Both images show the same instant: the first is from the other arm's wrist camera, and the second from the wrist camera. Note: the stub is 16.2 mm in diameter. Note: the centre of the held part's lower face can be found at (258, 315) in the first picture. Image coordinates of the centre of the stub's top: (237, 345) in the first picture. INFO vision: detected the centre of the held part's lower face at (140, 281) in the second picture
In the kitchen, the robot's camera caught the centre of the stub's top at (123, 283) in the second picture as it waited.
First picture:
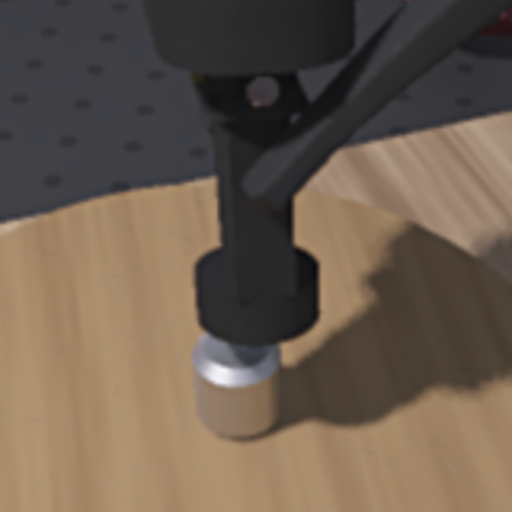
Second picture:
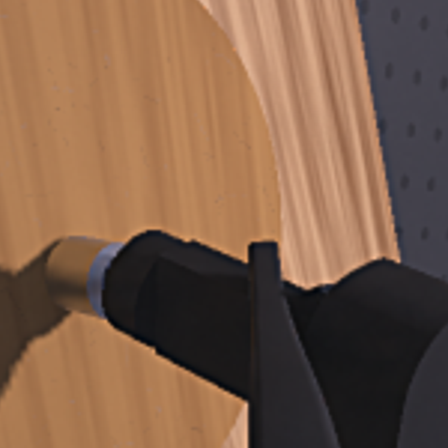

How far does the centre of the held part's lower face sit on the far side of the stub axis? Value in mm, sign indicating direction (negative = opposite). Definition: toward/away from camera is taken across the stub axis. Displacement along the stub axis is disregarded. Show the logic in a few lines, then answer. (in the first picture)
The first picture: leading end at (258, 315), stub at (237, 345)
The second picture: leading end at (140, 281), stub at (123, 283)
Let g be the gap along the axis, d the offset away from the first picture's camera, and s the offset to the right in the first picture
s ≈ 3.9 mm
In the first picture it looks 5.1 mm out along the axis: 0.73 g + 0.69 d - 0.01 s = 5.1
In the second picture it looks -1.0 mm across the axis (down is positive): 0.95 d + 0.31 s = -1.0
Solving: g = 9.2 mm, d = -2.3 mm
So: -2.3
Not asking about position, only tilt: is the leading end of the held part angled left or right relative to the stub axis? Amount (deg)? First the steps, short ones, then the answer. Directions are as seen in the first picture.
Leading end at (258, 315)
50 mm back along its center line: (245, 22)
If it were straight, that would be at (256, 54)
The difference has a component of 10.0 px left
At about 6.85 px/mm, that's 10.0 / 6.85 = 1.5 mm
Its back end leans asin(1.5 / 50) = 2° that way, so its leading end points right
So: Right, 2 degrees
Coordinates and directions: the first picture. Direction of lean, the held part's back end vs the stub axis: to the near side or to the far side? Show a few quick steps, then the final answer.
If it were straight, the held part would be seen about 48° from end-on
It's seen about 60° from end-on
Its back end leans 60 - 48 = 12° to the far side, so its leading end points to the near side
So: Far side
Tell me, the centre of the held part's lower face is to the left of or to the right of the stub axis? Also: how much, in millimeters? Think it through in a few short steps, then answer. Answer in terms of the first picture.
Leading end at (258, 315), stub at (237, 345)
Gap along the axis ≈ 9.4 mm
Pushed straight on, it lands at (259, 354)
Its miss has a component of 22.1 px right
Scale that way ≈ 5.63 px/mm
Offset = 22.1 / 5.63 = 3.9 mm
So: Right, 3.9 mm
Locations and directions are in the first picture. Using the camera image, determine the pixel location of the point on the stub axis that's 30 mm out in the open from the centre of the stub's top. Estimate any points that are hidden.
(233, 209)
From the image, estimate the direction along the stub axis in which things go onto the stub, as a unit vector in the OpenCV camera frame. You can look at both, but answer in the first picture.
[-0.05, 0.65, 0.76]
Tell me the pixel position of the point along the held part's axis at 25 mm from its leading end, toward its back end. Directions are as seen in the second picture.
(236, 327)
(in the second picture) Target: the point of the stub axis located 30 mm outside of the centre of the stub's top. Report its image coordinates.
(232, 305)
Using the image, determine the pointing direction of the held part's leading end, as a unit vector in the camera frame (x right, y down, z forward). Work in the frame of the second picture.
[-0.74, -0.39, 0.55]
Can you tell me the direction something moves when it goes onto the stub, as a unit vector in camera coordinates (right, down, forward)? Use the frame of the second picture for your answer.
[-0.73, -0.20, 0.65]
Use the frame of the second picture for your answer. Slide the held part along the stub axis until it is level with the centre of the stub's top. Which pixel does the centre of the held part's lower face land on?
(108, 274)
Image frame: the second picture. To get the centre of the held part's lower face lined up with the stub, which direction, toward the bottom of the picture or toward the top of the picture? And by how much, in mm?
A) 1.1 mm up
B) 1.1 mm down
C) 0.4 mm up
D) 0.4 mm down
B
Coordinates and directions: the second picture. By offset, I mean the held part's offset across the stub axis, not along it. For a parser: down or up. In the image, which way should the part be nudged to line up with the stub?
down
